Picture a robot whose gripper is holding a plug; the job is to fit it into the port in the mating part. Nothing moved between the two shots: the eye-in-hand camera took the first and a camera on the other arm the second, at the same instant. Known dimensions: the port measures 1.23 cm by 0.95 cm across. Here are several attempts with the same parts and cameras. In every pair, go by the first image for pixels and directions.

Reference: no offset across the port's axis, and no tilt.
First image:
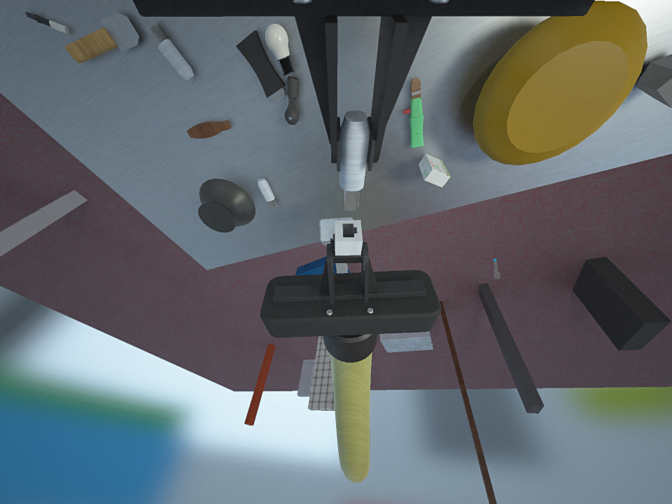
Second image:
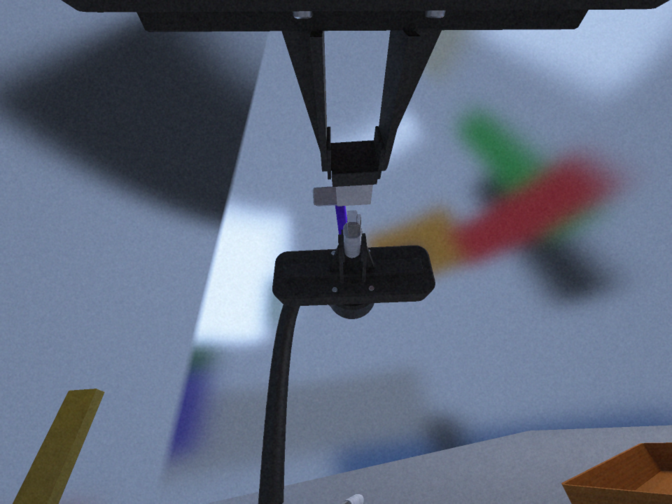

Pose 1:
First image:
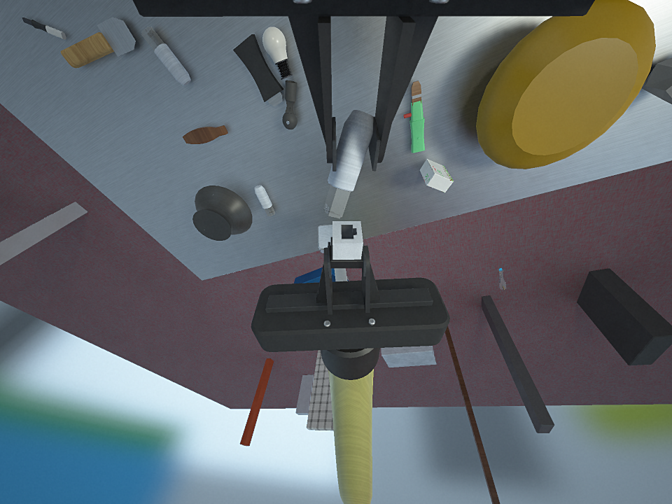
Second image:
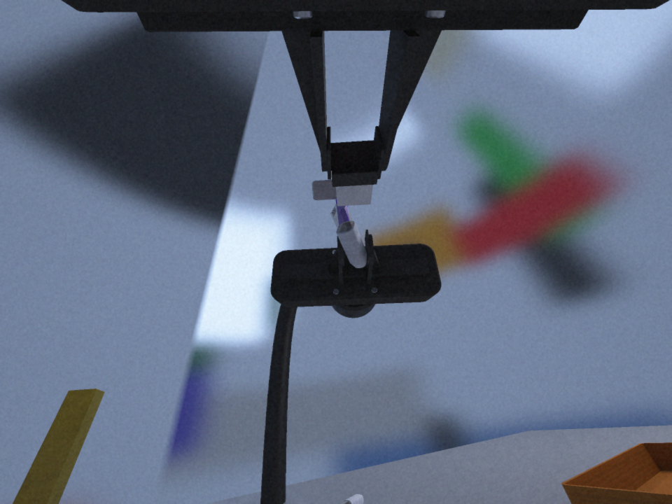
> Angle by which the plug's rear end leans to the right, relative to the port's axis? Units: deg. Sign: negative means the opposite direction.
17
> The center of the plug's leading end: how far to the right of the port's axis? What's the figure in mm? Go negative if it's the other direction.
-9.3
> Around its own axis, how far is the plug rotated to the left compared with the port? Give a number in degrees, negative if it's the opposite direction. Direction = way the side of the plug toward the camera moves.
-11
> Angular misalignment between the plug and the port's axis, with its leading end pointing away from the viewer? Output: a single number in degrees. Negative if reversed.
-27
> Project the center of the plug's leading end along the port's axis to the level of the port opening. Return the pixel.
(331, 237)
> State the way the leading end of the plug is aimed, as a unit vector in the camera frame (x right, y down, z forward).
[-0.30, 0.87, 0.39]

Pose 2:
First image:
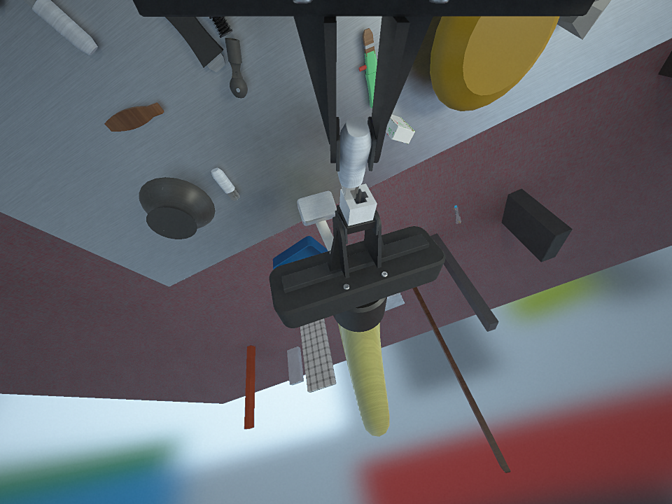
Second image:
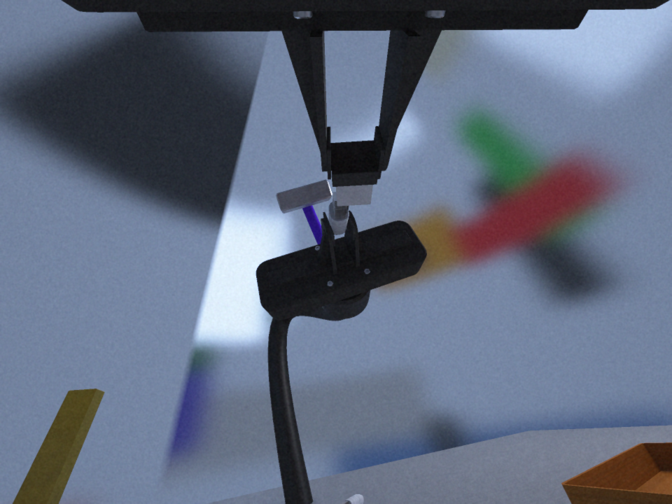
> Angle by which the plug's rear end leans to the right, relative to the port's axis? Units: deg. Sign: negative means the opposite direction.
2
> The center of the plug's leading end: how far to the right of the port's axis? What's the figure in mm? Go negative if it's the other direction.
-6.8
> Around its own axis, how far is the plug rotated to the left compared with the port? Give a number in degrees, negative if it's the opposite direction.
6
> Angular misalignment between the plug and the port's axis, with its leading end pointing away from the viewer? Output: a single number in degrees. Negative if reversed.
15
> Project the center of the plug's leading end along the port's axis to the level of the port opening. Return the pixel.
(347, 198)
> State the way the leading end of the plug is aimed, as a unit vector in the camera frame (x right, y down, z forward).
[-0.03, 0.29, 0.96]

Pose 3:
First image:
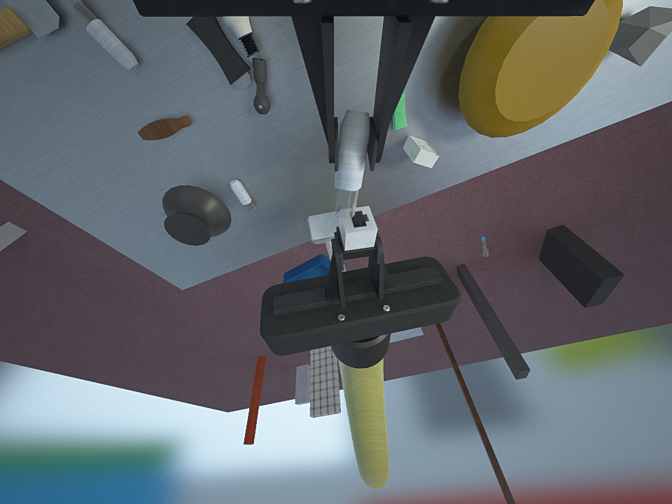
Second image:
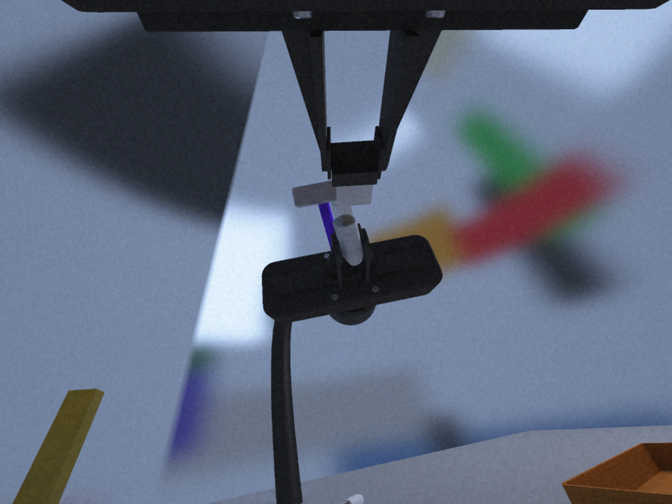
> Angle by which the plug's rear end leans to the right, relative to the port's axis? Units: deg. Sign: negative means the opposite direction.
4
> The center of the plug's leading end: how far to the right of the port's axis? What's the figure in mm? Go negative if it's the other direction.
-8.1
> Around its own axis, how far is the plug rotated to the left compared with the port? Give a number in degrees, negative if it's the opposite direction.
33
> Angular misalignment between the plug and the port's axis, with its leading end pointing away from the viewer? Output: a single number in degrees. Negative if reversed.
-24
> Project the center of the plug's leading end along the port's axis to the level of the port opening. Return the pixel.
(343, 220)
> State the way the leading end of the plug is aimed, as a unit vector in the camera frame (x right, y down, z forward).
[-0.11, 0.86, 0.50]

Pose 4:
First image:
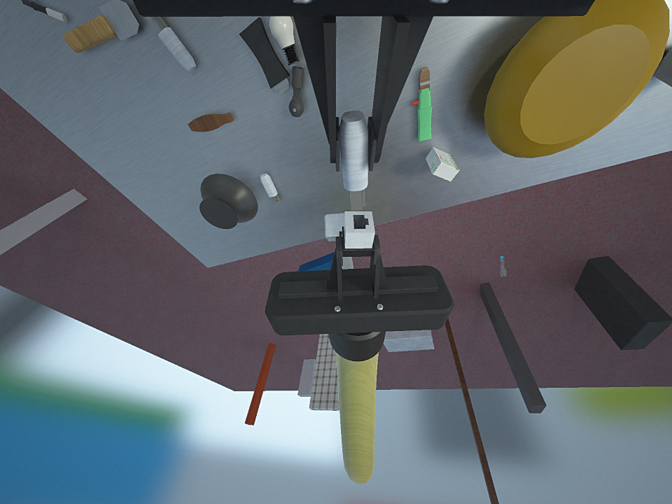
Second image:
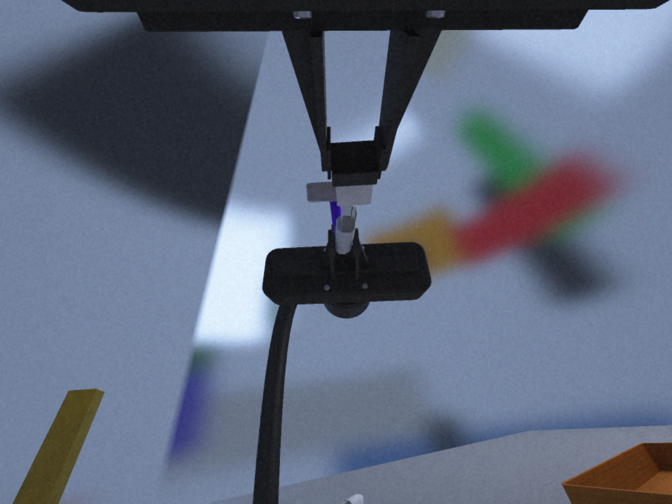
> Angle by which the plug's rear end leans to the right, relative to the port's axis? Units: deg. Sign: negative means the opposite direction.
-6
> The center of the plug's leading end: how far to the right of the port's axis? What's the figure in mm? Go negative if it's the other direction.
-3.0
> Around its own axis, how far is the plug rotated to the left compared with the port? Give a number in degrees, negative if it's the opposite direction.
0
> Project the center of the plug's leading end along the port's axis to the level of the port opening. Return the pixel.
(354, 221)
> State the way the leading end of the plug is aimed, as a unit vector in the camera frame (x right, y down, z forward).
[0.10, 0.59, 0.80]

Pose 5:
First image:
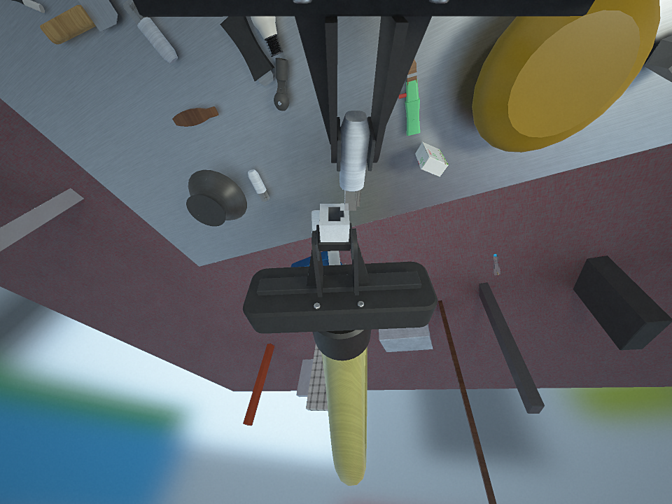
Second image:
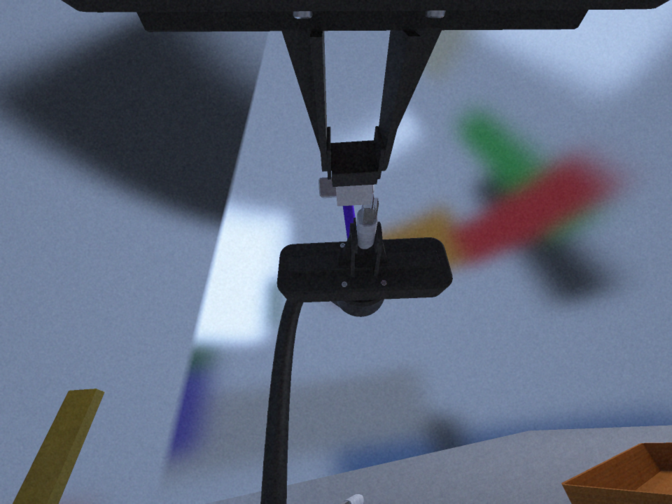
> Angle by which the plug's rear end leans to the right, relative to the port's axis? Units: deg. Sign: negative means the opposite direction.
0
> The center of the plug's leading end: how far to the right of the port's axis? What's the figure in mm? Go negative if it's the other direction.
9.3
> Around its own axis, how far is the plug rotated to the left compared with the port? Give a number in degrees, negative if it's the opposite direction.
0
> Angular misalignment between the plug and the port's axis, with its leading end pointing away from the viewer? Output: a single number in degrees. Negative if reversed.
0
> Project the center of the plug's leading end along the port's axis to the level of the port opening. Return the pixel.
(349, 212)
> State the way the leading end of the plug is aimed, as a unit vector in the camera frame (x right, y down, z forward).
[0.00, 0.59, 0.81]
